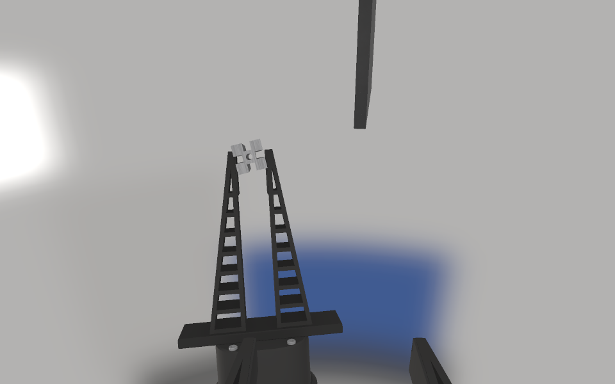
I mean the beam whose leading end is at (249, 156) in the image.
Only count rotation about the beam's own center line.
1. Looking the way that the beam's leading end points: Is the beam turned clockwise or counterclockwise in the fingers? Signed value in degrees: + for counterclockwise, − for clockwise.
-11
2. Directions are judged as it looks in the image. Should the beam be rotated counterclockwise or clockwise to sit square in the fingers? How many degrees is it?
11° clockwise
